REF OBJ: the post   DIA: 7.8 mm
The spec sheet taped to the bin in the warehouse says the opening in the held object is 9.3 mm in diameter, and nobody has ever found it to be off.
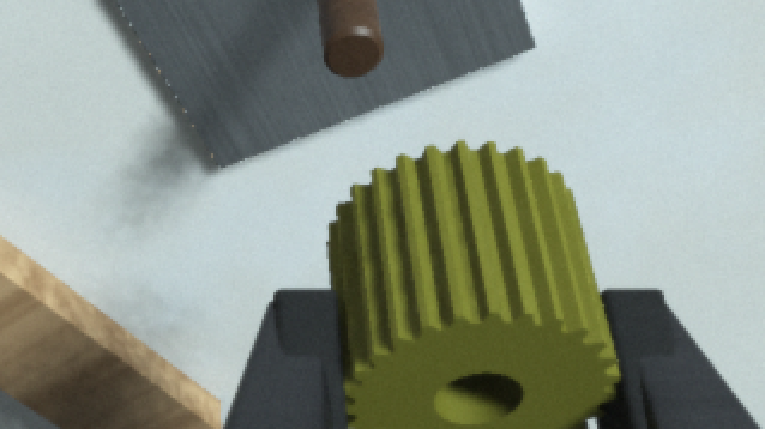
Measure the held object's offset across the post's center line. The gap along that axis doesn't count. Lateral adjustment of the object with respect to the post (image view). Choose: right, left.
Left
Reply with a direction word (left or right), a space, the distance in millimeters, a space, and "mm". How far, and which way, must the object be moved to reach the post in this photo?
left 7.7 mm
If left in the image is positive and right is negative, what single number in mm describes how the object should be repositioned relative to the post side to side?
+7.7 mm
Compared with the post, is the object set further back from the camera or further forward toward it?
Further back
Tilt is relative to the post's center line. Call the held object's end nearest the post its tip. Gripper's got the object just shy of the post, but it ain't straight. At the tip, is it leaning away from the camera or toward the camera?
Toward
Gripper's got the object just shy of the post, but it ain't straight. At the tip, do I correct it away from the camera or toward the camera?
Away
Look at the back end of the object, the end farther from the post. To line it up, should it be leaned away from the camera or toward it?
Toward it
